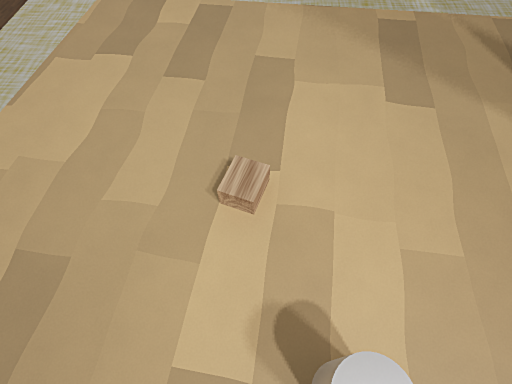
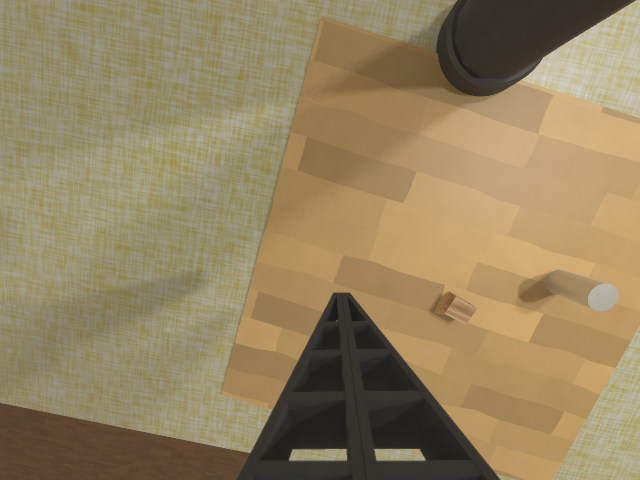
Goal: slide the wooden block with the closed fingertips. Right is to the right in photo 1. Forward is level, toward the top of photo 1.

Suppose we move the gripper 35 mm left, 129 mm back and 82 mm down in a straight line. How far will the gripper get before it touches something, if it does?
All the way
